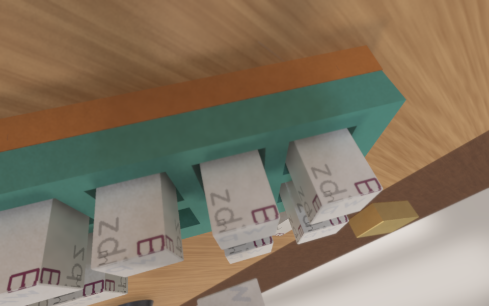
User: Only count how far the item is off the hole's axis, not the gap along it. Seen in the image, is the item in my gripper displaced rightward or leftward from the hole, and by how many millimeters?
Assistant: Rightward, 17.0 mm
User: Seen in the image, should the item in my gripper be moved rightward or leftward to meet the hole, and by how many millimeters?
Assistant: Leftward, 17.0 mm
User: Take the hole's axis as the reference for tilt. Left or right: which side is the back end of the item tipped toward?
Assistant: Right
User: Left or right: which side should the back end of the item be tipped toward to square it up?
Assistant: Left
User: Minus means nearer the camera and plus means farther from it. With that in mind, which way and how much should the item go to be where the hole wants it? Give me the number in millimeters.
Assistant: +14.6 mm
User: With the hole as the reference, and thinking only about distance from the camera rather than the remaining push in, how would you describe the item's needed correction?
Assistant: Further from the camera
